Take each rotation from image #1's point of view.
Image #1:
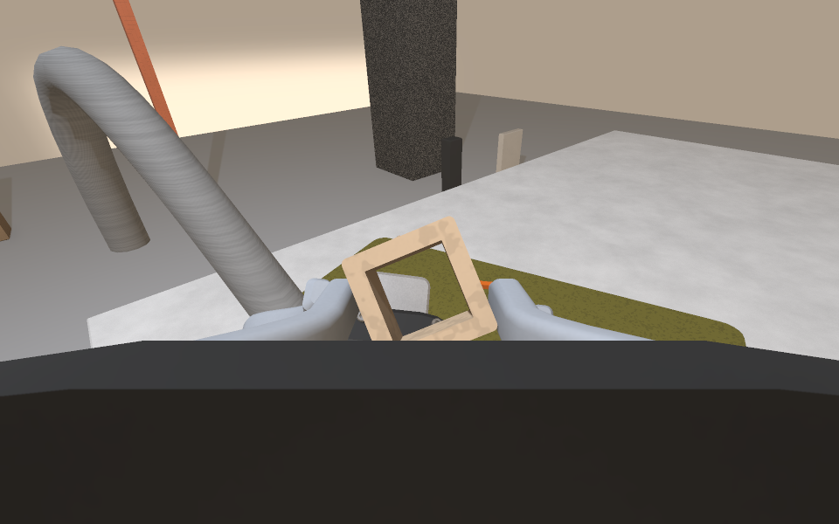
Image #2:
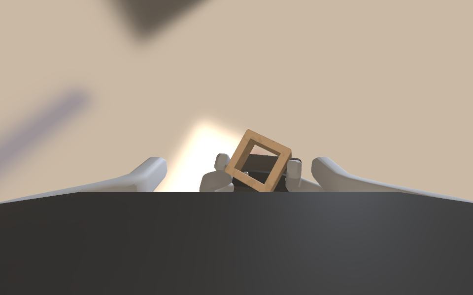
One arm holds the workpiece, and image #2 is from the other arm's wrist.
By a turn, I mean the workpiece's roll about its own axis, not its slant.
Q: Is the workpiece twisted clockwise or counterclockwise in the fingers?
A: counterclockwise

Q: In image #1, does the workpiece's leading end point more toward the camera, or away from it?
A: away

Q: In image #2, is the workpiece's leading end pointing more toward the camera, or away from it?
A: toward
